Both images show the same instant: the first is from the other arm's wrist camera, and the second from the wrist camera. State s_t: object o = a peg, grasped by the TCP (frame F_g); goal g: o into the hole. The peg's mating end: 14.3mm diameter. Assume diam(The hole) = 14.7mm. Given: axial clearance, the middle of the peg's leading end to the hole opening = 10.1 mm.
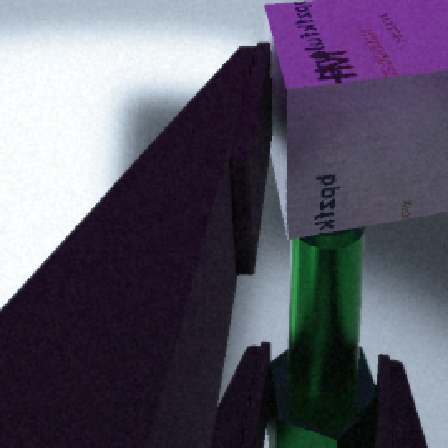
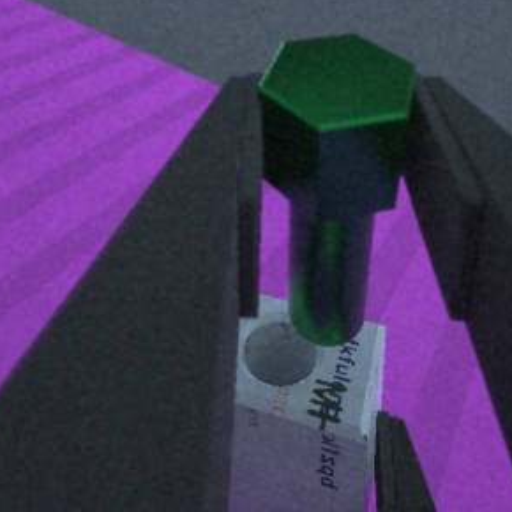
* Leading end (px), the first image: [328, 216]
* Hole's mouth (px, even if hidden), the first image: [375, 171]
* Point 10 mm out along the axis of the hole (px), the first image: [372, 210]
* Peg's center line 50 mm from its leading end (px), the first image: [320, 432]
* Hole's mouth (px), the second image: [280, 346]
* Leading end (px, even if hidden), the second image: [326, 312]
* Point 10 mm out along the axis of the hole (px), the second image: [280, 303]
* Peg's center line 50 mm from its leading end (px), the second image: [337, 99]
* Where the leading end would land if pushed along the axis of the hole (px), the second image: [324, 356]
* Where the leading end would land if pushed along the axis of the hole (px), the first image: [329, 176]

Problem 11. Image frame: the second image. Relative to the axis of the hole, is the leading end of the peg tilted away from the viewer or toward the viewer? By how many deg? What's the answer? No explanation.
Away, 13°

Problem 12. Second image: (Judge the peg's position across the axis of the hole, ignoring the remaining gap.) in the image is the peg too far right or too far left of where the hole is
too far right

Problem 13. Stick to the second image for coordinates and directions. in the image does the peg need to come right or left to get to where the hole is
left

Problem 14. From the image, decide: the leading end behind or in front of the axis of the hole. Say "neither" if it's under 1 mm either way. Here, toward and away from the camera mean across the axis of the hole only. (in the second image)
In front

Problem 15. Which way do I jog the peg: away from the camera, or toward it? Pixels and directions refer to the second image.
away
